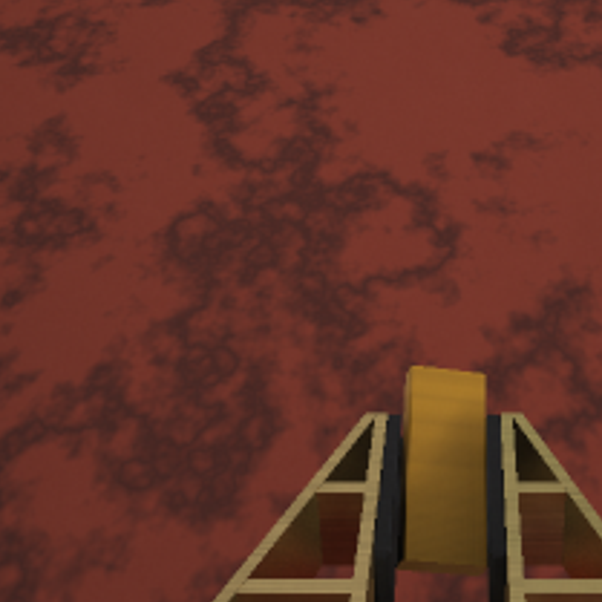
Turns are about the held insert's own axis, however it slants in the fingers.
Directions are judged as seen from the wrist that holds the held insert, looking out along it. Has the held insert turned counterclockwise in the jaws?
No
